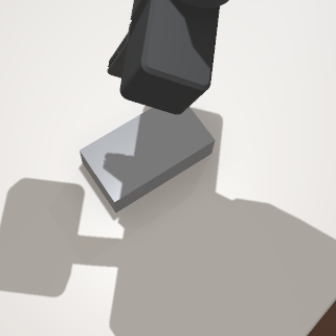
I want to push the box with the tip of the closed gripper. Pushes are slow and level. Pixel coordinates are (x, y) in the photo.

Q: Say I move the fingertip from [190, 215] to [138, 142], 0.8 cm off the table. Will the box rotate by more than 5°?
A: No.
